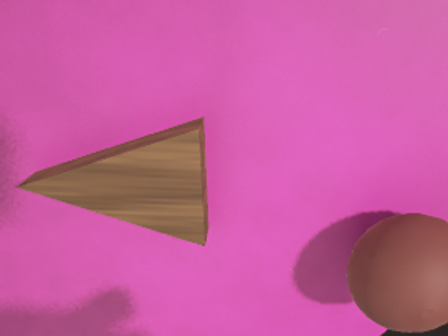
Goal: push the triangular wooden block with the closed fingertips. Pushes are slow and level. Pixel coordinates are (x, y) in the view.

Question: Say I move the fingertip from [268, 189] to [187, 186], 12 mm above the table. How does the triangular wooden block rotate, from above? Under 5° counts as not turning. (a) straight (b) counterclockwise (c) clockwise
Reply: a
